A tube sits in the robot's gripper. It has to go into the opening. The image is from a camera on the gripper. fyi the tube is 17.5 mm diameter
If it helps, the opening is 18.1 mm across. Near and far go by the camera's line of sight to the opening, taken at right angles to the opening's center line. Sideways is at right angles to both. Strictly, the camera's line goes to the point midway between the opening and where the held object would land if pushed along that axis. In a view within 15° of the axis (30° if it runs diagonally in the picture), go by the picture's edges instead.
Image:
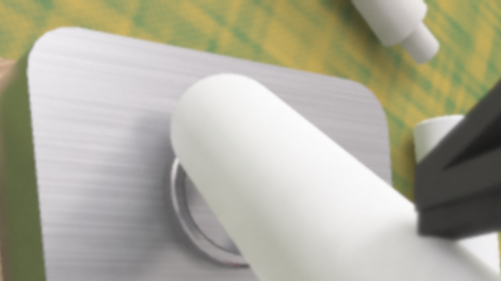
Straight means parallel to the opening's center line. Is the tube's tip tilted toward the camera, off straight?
No.
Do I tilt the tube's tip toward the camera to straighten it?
Yes.
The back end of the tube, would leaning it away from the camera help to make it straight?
Yes
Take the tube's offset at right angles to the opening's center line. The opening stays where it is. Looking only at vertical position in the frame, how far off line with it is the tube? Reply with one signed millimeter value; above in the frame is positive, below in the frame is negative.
+8.9 mm
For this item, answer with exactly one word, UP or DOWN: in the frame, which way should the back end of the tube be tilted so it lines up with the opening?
UP
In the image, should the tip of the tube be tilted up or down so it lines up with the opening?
down
